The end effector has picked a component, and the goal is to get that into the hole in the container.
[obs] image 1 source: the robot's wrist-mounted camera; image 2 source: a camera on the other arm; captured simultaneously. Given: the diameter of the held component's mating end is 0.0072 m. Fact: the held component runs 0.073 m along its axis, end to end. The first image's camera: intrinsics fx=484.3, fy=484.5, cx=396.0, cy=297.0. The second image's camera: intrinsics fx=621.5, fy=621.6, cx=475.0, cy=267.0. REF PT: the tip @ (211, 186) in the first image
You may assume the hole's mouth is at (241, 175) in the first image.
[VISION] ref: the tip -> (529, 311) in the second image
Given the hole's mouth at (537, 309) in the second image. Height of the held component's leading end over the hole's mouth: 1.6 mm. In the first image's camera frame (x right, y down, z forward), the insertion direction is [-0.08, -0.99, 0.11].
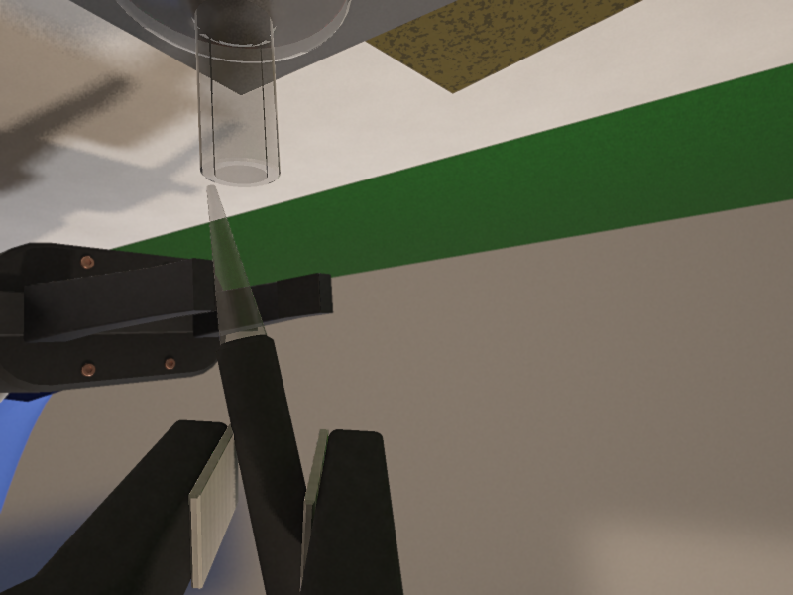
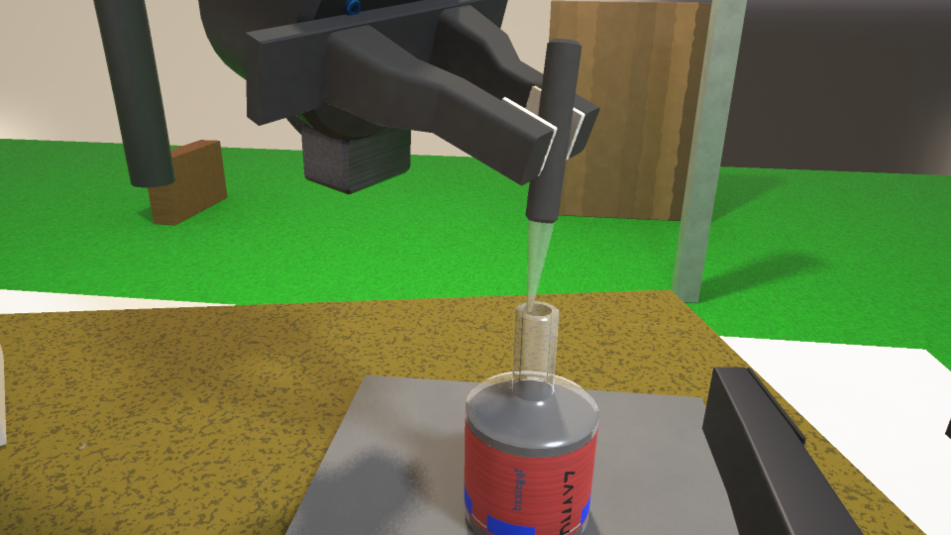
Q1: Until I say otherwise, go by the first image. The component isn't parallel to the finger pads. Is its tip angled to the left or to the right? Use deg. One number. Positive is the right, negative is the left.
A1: -18
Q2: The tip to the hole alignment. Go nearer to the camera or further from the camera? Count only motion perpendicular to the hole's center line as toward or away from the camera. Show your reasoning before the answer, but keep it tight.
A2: The first image: tip at (211, 186), hole at (241, 175)
The second image: tip at (529, 311), hole at (537, 309)
Let g be the gap along the axis, d the offset away from the first image's camera, and s the offset to the right in the first image
s ≈ -4.8 mm
In the first image it looks 2.0 mm out along the axis: 0.93 g + 0.36 d + 0.01 s = 2.0
In the second image it looks -2.3 mm across the axis (right is positive): 0.69 d + 0.72 s = -2.3
Solving: g = 1.6 mm, d = 1.7 mm
So: nearer
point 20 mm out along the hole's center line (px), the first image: (246, 294)
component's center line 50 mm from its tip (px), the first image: (276, 492)
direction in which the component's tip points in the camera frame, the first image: [-0.24, -0.96, 0.11]
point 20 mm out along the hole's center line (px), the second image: (541, 244)
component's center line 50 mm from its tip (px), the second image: (553, 131)
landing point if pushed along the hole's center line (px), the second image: (528, 316)
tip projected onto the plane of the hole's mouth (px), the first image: (210, 177)
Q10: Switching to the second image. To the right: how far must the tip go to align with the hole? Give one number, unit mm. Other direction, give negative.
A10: 2.3
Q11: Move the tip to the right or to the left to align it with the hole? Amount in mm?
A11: right, 2.3 mm
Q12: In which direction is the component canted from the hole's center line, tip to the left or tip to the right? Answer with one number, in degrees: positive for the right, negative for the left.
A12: -4
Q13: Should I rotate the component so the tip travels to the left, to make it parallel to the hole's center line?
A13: no
